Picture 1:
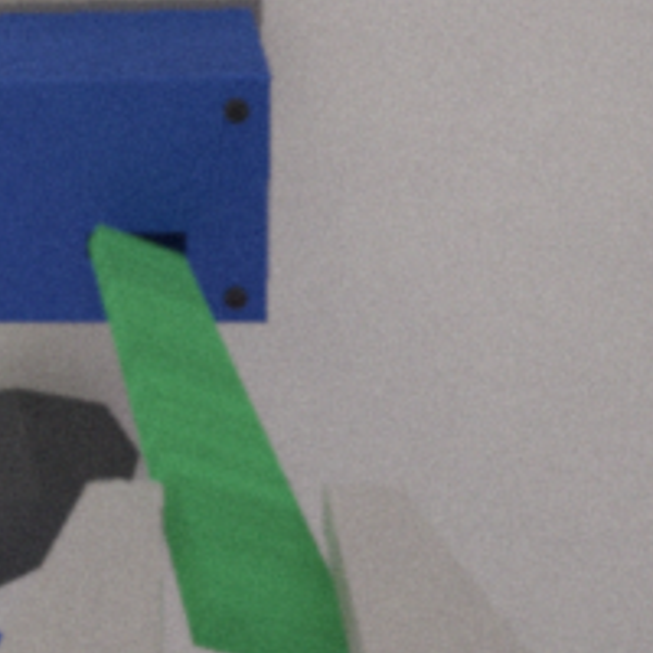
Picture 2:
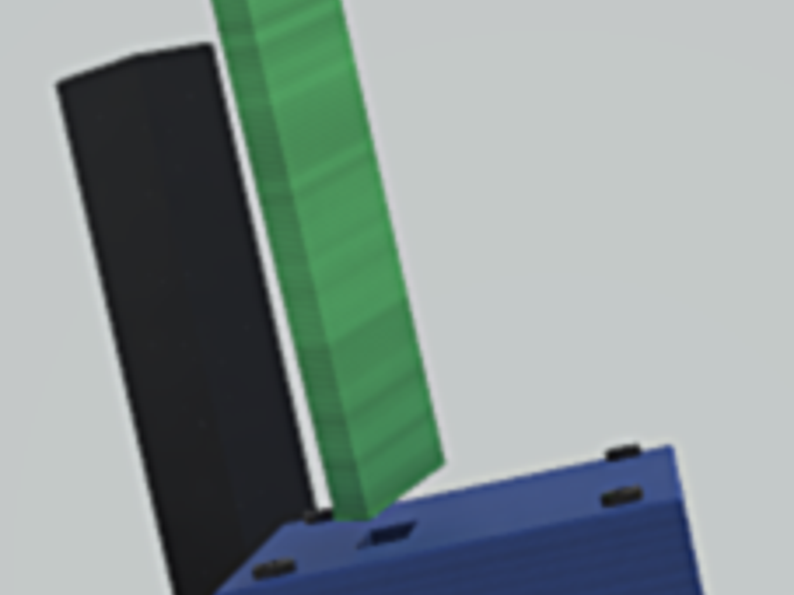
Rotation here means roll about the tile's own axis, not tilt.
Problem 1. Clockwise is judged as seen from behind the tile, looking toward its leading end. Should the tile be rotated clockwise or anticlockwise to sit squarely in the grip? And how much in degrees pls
Anticlockwise, 28°
